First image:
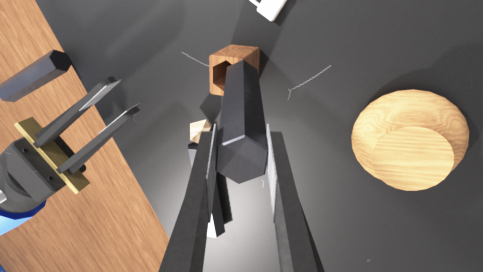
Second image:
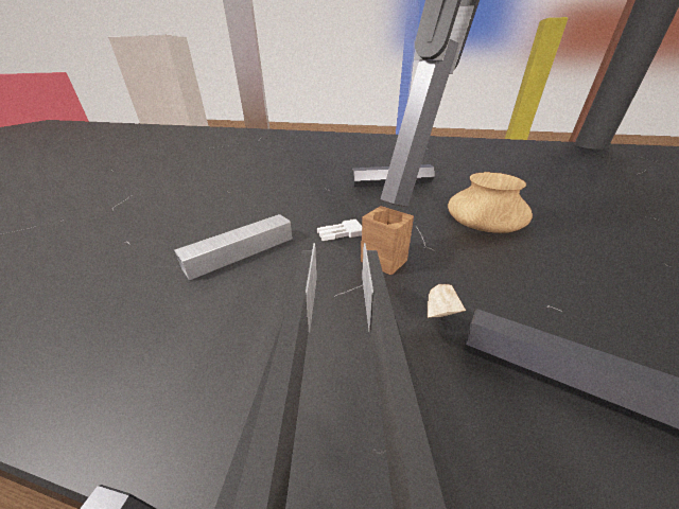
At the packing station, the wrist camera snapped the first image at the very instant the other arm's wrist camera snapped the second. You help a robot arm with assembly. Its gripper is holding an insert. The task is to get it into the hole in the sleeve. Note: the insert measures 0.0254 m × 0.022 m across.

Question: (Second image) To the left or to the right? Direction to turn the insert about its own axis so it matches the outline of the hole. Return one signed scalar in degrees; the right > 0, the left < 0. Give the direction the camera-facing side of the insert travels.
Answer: 4
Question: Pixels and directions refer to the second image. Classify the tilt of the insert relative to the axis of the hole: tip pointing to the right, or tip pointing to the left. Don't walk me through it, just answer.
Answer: left
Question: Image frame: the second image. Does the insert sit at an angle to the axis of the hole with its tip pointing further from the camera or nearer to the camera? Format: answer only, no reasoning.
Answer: nearer
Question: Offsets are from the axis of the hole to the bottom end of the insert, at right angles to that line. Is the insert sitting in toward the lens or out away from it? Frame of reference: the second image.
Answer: out
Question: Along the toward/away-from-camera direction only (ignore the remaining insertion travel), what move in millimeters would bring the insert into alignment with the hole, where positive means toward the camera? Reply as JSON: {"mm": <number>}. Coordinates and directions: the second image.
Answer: {"mm": 15}
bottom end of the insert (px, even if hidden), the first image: (241, 76)
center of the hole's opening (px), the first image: (226, 76)
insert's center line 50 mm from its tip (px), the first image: (241, 104)
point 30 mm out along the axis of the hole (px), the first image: (209, 89)
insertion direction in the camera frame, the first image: [0.34, -0.43, 0.84]
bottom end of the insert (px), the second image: (393, 202)
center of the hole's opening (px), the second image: (388, 216)
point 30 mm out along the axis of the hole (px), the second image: (391, 179)
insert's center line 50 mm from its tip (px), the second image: (413, 137)
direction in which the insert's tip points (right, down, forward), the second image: [-0.23, 0.92, 0.33]
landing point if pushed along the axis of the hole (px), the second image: (393, 209)
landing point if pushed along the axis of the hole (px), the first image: (244, 74)
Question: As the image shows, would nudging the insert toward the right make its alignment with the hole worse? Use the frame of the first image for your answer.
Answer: Yes
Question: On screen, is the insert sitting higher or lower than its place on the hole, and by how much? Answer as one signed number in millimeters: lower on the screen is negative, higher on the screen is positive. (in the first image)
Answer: +3 mm
